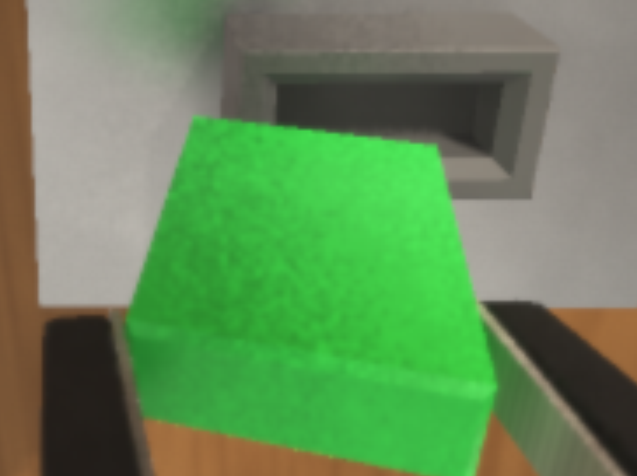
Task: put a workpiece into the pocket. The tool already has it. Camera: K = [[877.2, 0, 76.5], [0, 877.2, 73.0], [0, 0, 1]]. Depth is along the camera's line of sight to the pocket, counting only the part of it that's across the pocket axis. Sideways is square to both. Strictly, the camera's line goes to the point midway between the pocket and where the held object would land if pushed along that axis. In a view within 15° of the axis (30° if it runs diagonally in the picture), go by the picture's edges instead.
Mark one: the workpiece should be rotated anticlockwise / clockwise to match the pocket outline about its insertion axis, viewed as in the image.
anticlockwise

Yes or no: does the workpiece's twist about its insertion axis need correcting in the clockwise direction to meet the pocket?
No

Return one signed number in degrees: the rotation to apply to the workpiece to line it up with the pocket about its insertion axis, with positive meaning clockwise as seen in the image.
-2.1

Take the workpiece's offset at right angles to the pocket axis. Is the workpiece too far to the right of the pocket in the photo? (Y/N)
N

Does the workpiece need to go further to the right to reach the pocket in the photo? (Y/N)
Y

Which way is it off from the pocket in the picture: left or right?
Left

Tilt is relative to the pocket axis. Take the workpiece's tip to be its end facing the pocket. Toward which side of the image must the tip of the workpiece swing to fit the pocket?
Left
